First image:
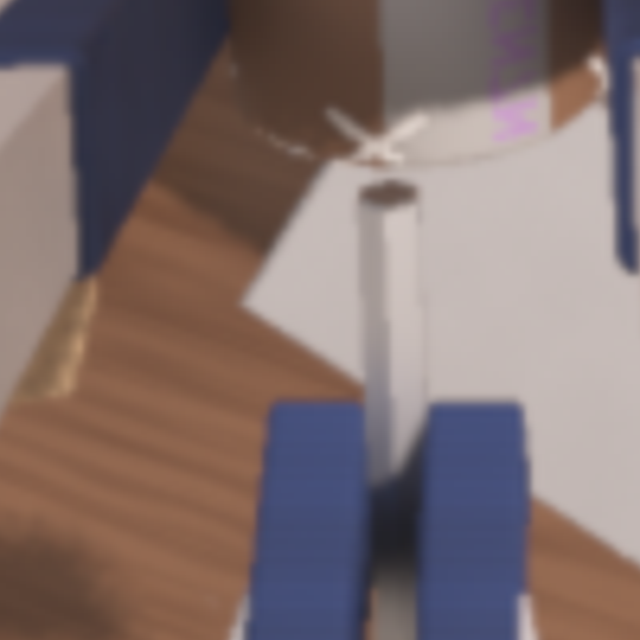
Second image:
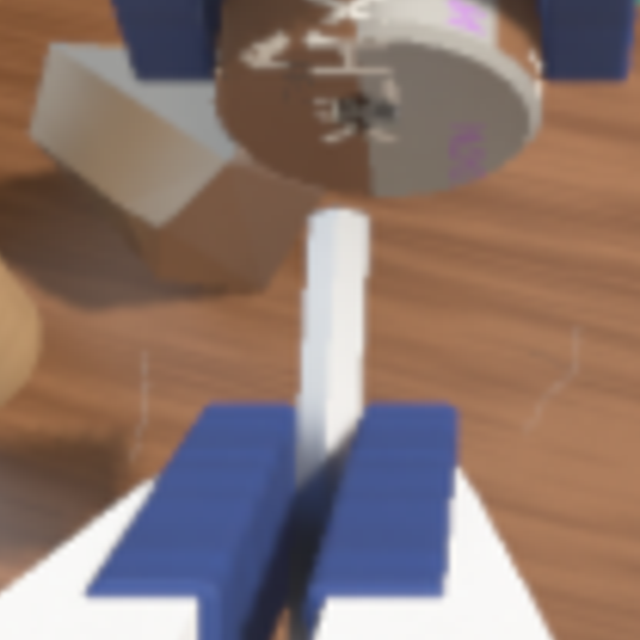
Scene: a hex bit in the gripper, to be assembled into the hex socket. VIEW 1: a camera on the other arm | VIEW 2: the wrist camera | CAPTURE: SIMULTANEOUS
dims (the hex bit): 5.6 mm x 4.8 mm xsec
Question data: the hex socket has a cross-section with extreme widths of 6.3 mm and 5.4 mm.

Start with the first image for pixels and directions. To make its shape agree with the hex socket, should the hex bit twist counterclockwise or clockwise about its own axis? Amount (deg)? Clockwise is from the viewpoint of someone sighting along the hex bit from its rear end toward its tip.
Hard to tell from this view: probably between 33 deg clockwise and 10 deg counterclockwise. A closer look or another angle would help.
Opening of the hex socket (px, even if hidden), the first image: (403, 98)
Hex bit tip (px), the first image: (388, 192)
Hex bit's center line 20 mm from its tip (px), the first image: (397, 424)
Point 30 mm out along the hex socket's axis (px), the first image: (417, 455)
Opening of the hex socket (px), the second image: (363, 115)
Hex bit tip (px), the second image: (340, 219)
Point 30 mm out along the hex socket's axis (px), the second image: (349, 443)
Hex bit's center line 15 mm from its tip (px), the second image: (332, 382)
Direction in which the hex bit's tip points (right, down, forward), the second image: [0.01, -0.86, 0.51]
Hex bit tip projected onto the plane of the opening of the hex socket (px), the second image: (344, 130)
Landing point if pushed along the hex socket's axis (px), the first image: (383, 85)
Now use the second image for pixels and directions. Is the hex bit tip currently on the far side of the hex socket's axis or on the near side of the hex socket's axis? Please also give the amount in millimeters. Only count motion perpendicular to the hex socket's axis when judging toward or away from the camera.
Far side, 2.6 mm
